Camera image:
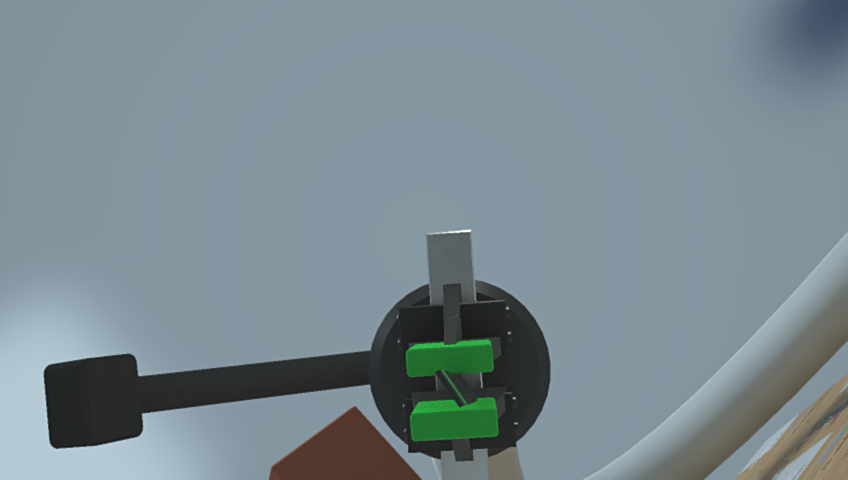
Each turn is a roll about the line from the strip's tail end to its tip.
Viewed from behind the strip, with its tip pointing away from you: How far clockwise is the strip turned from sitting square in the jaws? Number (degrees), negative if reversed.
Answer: 32
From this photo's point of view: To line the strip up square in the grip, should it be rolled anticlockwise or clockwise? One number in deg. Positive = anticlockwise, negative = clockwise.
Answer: -32
